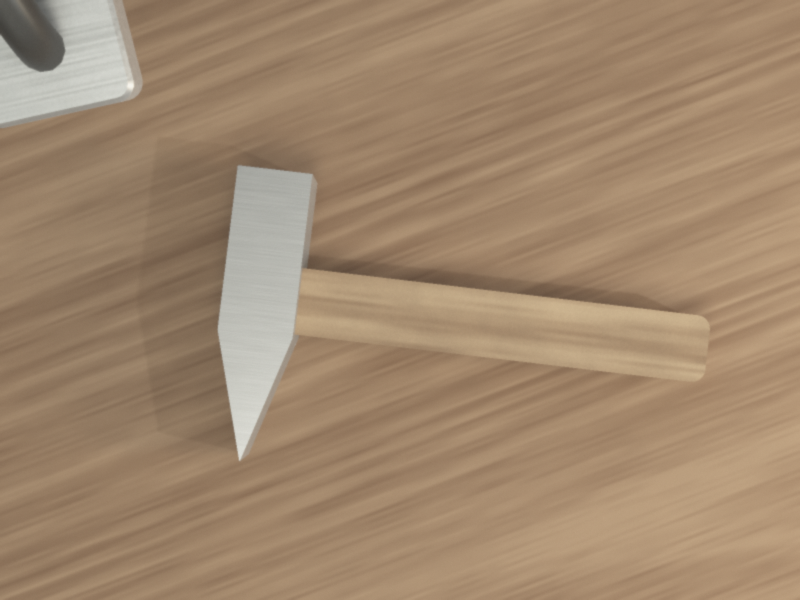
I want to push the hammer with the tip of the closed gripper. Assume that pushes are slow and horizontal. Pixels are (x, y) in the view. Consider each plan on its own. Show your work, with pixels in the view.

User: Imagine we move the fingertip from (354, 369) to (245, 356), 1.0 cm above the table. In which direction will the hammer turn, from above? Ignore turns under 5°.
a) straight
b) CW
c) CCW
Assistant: Center of mass: (285, 290)
Looking along the push, its line passes 3.0 cm left of the center of mass.
Pushing on the left turns it clockwise.
Answer: b

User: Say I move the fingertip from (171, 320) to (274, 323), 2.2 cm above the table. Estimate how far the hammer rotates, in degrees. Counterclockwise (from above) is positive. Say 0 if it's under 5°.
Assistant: Center of mass: (285, 290)
Looking along the push, its line passes 1.4 cm right of the center of mass.
Pushing on the right turns it counterclockwise.
Answer: 26

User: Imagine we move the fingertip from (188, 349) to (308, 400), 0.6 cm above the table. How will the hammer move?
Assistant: Center of mass: (285, 290)
Looking along the push, its line passes 4.0 cm right of the center of mass.
Pushing on the right turns it counterclockwise.
Answer: It slides, and turns counterclockwise by about 35° (seen from above).

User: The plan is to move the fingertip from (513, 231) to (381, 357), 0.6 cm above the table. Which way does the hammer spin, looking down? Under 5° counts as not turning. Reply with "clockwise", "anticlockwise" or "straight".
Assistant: Center of mass: (285, 290)
Looking along the push, its line passes 4.9 cm left of the center of mass.
Pushing on the left turns it clockwise.
Answer: clockwise

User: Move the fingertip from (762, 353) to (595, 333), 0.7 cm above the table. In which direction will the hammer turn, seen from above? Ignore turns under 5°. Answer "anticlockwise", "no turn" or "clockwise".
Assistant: Center of mass: (285, 290)
Looking along the push, its line passes 0.2 cm left of the center of mass.
That leaves almost no lever to turn it.
Answer: no turn

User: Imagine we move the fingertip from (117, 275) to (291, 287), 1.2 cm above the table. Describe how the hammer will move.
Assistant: Center of mass: (285, 290)
Looking along the push, its line passes 0.2 cm left of the center of mass.
That leaves almost no lever to turn it.
Answer: It slides along with almost no turn.
